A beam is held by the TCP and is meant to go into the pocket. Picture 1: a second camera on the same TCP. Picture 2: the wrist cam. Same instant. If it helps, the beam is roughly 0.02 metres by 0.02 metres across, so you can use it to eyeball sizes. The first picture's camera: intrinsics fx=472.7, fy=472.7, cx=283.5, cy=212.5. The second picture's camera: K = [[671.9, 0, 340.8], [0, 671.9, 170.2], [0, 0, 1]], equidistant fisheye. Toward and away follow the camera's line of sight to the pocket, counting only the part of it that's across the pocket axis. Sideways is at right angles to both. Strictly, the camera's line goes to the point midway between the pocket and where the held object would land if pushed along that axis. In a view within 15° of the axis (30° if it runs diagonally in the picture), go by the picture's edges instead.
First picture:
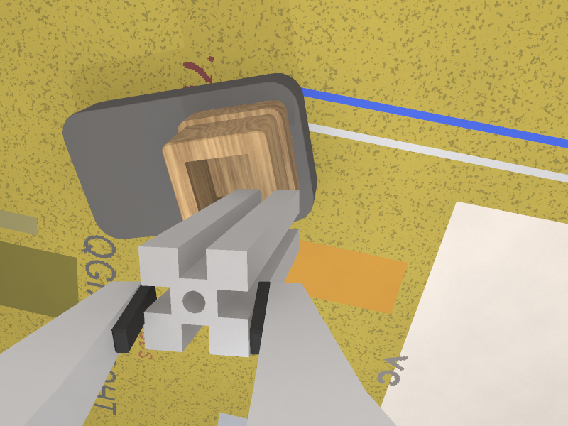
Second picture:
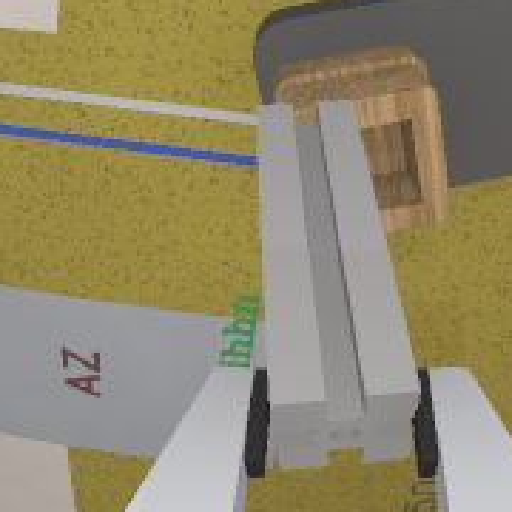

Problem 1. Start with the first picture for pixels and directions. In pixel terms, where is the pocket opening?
(223, 188)
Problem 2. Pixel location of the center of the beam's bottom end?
(268, 219)
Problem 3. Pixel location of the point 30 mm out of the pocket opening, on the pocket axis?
(196, 232)
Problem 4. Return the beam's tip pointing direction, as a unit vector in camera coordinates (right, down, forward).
[0.16, -0.20, 0.97]
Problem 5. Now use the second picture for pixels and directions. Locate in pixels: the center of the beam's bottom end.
(305, 141)
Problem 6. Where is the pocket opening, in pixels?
(371, 171)
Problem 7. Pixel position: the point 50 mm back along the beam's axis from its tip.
(329, 323)
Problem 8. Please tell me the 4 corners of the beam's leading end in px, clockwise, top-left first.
(256, 105), (351, 99), (350, 173), (262, 180)
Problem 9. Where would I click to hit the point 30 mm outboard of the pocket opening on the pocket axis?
(393, 235)
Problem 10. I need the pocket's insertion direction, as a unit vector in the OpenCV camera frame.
[-0.10, -0.40, 0.91]
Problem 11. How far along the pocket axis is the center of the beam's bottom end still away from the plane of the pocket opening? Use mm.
3.1 mm
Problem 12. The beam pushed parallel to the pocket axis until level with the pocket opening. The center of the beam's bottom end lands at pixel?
(304, 136)
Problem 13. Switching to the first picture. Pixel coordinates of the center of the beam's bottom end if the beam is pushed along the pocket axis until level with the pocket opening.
(270, 215)
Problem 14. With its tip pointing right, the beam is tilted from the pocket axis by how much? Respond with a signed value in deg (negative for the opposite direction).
8
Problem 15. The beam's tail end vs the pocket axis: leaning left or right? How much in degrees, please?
Left, 8°
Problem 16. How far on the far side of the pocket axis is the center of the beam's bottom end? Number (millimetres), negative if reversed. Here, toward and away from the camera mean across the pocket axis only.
1.5
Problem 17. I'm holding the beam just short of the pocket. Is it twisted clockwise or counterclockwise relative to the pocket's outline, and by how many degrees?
Clockwise, 8 degrees.
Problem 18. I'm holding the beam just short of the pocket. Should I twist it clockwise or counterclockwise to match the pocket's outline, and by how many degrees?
Counterclockwise, 8 degrees.
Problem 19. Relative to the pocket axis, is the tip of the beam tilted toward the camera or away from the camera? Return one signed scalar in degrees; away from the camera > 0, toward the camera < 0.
13
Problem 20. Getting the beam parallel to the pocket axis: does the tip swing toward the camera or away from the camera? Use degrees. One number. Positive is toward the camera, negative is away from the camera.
13
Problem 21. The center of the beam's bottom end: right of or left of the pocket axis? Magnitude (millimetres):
Right, 17.5 mm
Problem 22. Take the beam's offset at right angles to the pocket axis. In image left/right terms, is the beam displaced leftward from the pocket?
No
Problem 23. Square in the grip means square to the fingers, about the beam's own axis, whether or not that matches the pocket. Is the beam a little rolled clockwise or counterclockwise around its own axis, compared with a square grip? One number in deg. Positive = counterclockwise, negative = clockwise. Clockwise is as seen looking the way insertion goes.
0
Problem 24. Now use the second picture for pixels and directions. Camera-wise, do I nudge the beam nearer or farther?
farther
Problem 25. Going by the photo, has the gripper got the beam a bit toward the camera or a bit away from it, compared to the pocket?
A bit toward the camera, 12.2 mm.
